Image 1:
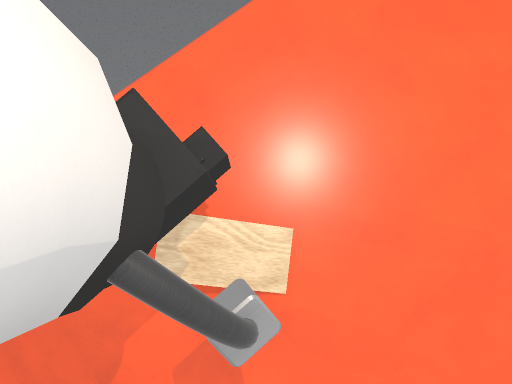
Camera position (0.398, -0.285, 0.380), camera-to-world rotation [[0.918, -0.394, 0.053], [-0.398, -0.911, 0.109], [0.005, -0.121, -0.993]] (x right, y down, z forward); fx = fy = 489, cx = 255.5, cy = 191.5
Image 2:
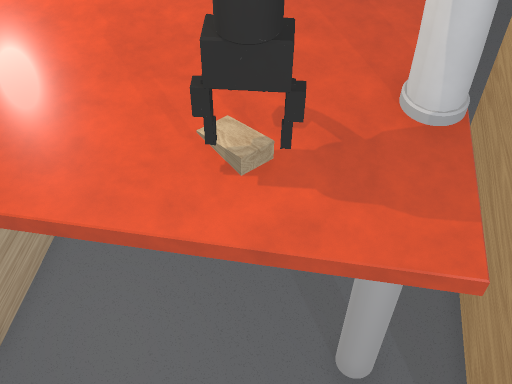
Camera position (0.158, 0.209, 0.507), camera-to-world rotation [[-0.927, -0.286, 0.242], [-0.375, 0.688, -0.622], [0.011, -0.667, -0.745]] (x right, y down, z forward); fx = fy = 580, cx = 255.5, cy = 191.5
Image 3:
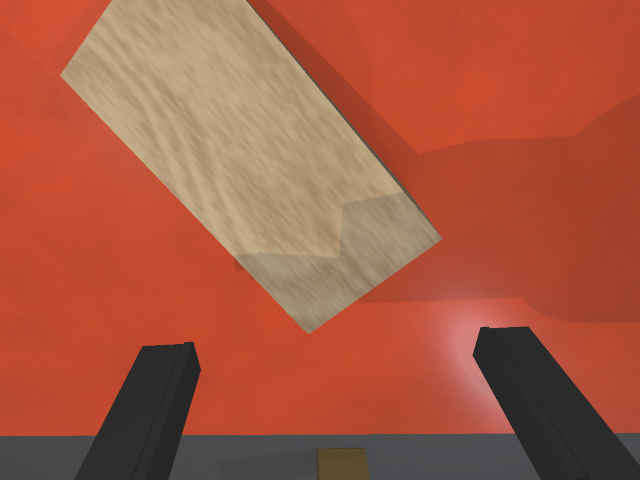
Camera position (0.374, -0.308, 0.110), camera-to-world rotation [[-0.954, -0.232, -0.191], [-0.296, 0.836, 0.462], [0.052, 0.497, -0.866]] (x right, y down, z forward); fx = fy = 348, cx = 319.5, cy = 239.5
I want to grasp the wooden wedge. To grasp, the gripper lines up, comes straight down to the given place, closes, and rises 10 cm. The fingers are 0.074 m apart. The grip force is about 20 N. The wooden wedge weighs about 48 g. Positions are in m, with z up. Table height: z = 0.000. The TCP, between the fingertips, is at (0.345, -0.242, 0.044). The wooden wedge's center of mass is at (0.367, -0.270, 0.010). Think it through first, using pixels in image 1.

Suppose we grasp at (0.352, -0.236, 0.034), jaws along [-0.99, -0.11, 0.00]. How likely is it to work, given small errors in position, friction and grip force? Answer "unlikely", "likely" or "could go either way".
Open fingertips: (120, 239) and (212, 187)
Their height above the table: 0.034 m
Way in: clear.
Between the pads: nothing. They close 0.005 m short of it.
Answer: unlikely
